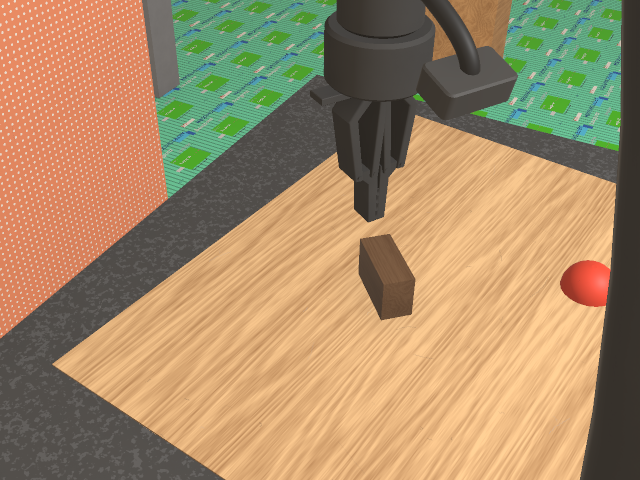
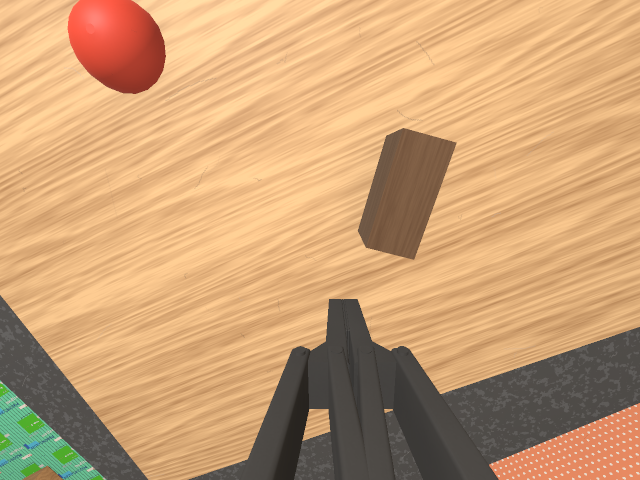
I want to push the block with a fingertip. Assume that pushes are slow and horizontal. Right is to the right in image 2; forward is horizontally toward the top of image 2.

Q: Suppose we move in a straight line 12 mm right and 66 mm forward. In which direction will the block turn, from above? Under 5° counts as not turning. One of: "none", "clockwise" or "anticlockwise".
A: clockwise

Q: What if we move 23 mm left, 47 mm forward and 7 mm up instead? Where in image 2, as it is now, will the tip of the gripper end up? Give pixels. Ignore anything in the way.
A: (303, 243)

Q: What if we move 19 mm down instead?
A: (341, 301)

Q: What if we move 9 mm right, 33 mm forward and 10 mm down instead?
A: (358, 259)
